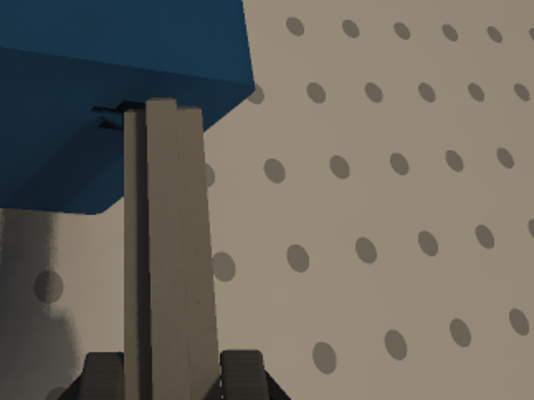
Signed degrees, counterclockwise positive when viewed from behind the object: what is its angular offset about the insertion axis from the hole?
+27.8
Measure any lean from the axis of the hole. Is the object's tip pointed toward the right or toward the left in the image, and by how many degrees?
Toward the right, 1.5°
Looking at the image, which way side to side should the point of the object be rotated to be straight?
Left
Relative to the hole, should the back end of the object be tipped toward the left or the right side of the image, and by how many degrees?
Toward the right side, 1.5 degrees
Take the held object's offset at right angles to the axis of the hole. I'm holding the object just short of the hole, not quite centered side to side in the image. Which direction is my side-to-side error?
Rightward.
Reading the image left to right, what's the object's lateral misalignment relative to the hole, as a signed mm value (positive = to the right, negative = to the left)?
+6.7 mm
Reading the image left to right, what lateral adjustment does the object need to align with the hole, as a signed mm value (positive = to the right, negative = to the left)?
-6.7 mm
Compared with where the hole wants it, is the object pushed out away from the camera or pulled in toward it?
Pulled in
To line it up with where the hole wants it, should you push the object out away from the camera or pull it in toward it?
Push out
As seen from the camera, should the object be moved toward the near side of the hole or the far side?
far
